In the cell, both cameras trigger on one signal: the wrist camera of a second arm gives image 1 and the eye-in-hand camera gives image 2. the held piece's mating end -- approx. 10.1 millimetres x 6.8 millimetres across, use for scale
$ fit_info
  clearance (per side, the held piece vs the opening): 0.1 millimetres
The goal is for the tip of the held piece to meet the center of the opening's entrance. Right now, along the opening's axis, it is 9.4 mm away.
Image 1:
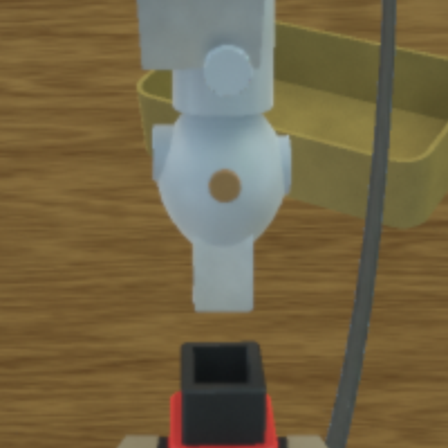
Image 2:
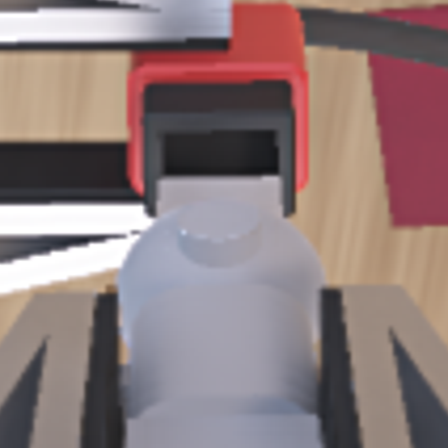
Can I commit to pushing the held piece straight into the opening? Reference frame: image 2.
Yes. It's lined up and straight, so guide it straight in.
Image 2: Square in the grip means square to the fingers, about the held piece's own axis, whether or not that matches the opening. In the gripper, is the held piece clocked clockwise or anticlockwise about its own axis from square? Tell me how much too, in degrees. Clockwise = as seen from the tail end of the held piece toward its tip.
0°
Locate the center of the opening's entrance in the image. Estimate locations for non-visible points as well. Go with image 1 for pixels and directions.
[221, 364]
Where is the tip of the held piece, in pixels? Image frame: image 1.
[222, 295]
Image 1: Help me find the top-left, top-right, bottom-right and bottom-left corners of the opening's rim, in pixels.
[193, 346], [247, 345], [252, 383], [194, 384]
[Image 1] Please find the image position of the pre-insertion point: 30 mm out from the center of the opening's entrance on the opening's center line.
[222, 128]
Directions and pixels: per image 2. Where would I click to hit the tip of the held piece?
[220, 212]
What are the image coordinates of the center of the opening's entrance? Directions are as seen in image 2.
[219, 167]
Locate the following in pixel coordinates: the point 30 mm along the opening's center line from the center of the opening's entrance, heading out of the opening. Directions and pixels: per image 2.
[221, 330]
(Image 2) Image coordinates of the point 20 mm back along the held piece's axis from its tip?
[221, 326]
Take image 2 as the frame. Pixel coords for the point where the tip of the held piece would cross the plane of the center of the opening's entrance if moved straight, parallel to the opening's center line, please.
[219, 167]
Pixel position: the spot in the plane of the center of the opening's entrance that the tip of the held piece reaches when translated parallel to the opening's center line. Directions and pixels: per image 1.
[221, 364]
